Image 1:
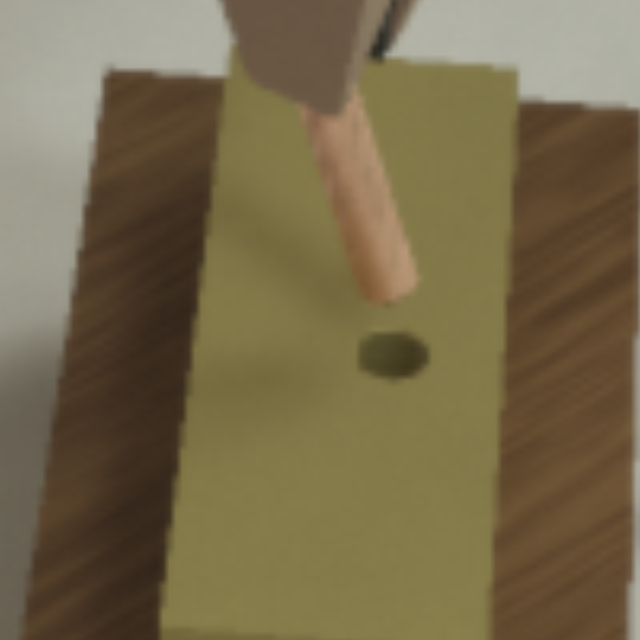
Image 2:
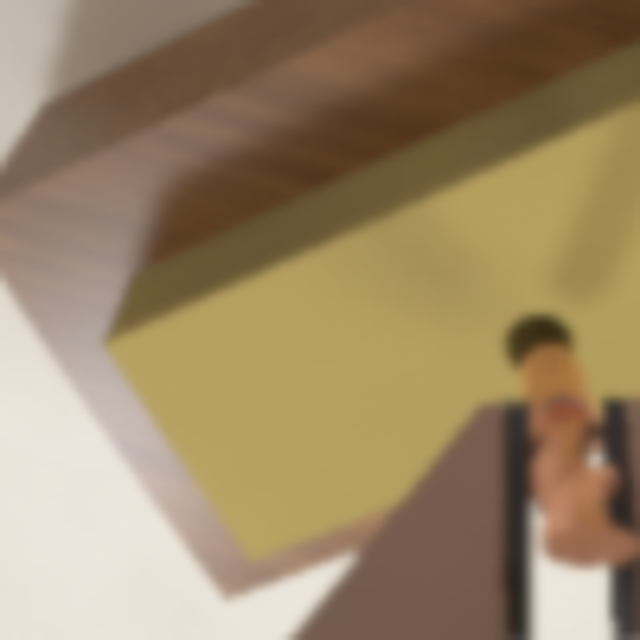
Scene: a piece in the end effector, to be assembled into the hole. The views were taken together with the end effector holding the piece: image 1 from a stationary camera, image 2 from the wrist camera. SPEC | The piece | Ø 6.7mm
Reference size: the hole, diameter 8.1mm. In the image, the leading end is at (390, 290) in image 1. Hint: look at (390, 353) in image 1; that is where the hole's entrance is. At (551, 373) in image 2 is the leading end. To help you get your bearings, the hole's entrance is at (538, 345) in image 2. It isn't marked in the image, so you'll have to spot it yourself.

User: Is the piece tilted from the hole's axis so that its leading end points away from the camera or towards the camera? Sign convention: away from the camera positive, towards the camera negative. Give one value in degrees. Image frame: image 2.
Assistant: 20
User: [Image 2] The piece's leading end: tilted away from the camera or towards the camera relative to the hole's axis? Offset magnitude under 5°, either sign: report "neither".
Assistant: away
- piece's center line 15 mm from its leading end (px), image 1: (354, 179)
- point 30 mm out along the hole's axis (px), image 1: (405, 148)
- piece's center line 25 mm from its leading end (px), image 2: (562, 422)
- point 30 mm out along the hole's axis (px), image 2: (556, 495)
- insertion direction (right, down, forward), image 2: [-0.08, -0.33, 0.94]
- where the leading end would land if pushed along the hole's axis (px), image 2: (546, 336)
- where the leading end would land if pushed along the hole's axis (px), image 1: (386, 345)
